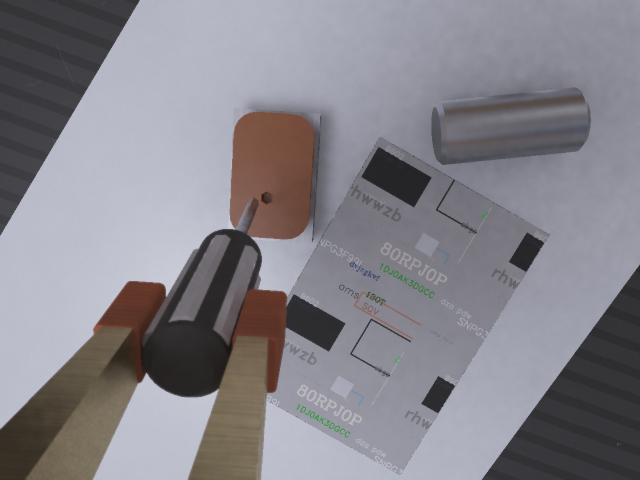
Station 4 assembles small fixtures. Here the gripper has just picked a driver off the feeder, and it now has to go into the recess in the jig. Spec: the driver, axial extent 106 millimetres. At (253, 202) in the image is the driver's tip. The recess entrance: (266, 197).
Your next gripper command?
Tilt the driver's tail end 18 degrees up in the image, pivoting on its tip. Move the driver 2 mm right and 1 mm up in the image. Then push it straight in.
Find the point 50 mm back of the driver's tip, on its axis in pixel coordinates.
(230, 258)
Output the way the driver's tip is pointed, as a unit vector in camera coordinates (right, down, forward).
[0.04, -0.41, 0.91]
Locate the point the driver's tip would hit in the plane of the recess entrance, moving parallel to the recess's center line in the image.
(261, 200)
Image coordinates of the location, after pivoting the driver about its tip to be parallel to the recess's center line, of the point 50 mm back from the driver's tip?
(229, 208)
